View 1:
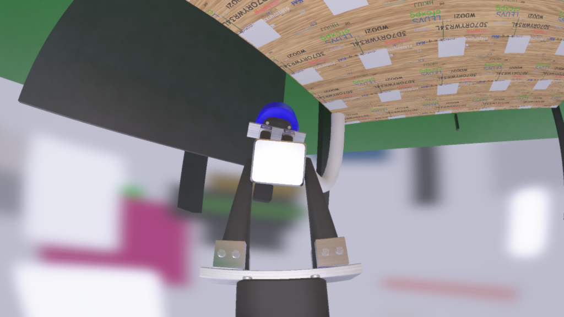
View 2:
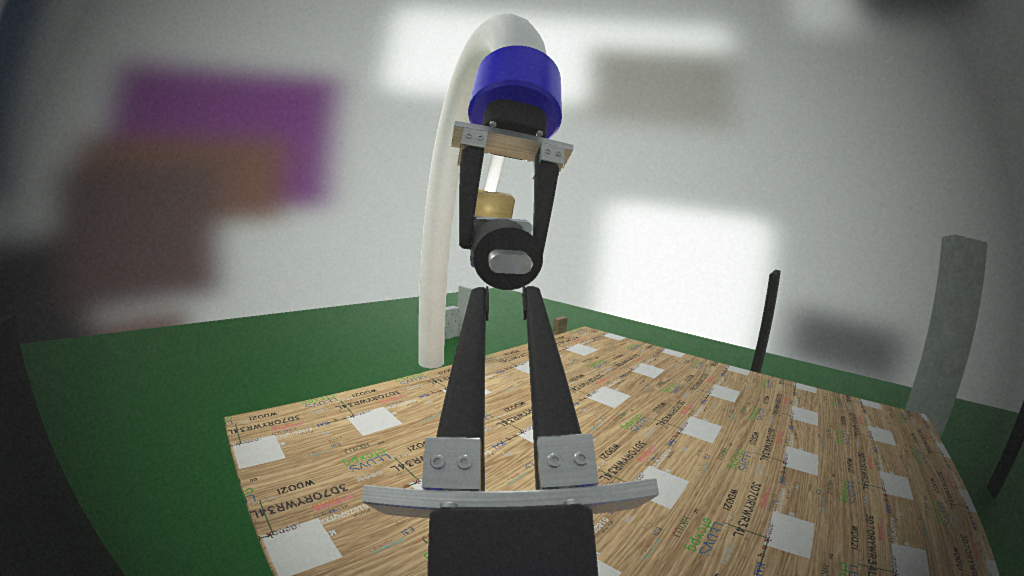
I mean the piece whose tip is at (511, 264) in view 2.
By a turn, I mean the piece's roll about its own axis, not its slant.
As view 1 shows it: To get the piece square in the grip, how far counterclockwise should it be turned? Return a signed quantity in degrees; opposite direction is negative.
6.2
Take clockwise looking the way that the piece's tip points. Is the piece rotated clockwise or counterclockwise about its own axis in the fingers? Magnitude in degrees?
Clockwise, 6.2°
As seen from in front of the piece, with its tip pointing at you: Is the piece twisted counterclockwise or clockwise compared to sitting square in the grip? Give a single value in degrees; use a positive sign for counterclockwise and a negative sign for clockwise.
6.2
